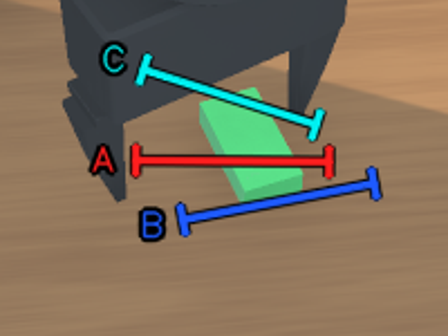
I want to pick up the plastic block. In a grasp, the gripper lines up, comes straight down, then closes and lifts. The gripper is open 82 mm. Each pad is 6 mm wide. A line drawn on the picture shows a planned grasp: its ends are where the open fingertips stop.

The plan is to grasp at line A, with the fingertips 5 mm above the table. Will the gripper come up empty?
No
